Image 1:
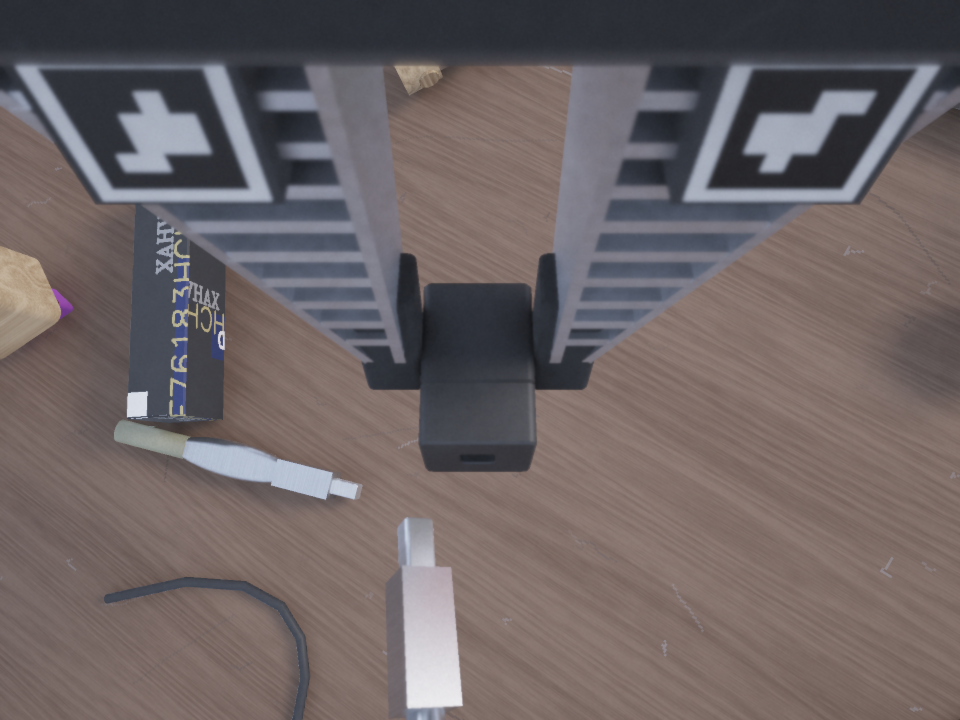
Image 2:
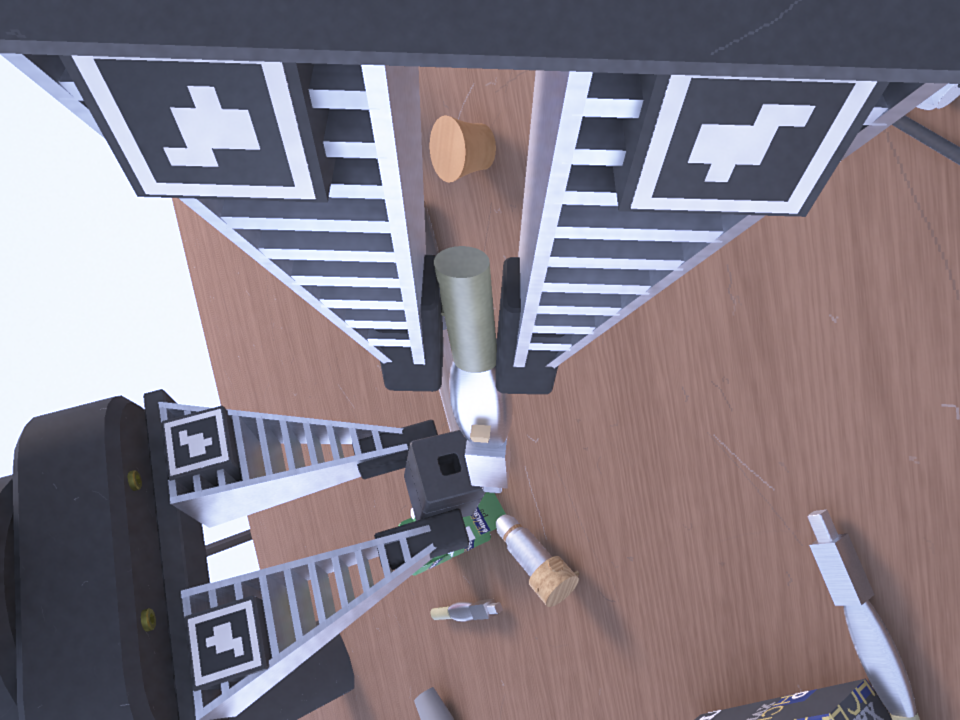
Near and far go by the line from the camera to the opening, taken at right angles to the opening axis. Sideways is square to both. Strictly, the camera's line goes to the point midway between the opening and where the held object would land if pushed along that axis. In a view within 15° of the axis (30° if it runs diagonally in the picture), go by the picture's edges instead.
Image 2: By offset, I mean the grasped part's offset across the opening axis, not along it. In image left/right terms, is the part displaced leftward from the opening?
No
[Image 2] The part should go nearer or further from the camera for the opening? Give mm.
Further, 2.9 mm.
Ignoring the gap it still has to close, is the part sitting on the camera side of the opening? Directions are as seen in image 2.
Yes
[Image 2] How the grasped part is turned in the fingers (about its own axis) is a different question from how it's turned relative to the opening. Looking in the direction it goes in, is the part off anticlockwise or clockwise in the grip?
clockwise
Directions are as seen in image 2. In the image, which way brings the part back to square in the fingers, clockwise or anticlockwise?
anticlockwise
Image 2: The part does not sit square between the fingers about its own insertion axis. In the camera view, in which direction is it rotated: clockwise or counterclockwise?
Clockwise
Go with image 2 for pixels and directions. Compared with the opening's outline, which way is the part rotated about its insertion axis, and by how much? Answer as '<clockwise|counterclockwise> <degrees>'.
clockwise 24.0
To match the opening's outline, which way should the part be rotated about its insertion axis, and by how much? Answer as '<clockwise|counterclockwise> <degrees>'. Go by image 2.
counterclockwise 24.0
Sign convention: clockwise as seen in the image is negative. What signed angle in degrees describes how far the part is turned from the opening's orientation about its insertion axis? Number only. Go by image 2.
-24.0
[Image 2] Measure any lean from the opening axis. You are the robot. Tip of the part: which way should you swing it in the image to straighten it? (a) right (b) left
b
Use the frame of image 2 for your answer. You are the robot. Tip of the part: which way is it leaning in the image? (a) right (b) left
a
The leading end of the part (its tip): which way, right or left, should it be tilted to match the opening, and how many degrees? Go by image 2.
Left, 12.7°
